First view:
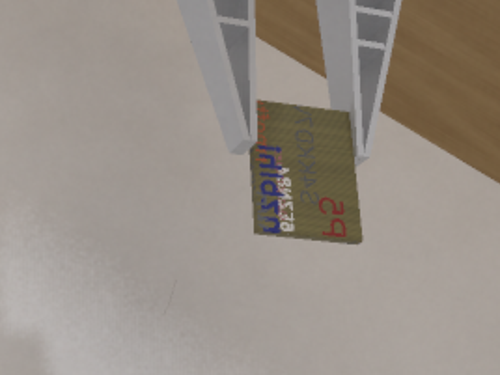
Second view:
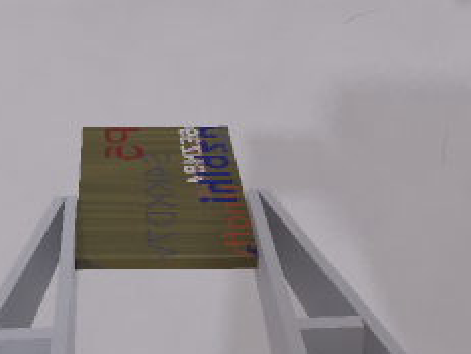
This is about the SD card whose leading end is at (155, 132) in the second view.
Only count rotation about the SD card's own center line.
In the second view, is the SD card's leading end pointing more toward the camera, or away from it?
away
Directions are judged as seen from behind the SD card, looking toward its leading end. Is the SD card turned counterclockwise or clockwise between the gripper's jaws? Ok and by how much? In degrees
2.0° clockwise
